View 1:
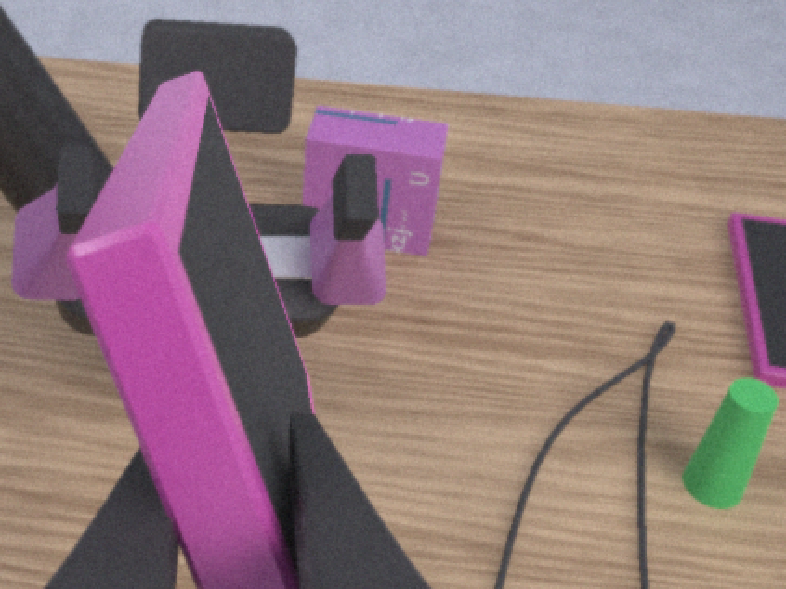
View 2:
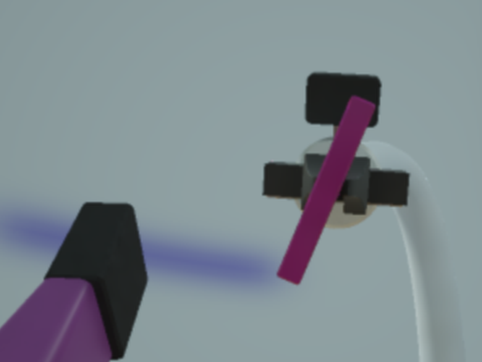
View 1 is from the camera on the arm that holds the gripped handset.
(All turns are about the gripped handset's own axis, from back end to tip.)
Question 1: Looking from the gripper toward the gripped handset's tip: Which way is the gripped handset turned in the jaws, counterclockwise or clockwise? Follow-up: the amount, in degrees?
Counterclockwise, 19°
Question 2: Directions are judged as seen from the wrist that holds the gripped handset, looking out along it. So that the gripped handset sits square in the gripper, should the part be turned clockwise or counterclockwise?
Clockwise
